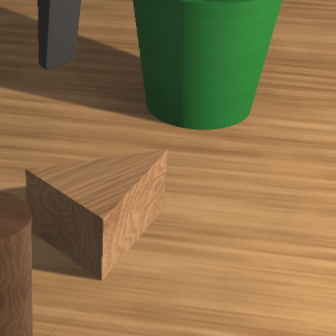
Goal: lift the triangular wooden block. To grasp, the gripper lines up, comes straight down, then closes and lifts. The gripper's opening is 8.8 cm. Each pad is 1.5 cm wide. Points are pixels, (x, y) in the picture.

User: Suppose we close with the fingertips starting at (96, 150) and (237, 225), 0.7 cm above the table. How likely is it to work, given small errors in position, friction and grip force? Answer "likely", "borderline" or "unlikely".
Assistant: borderline
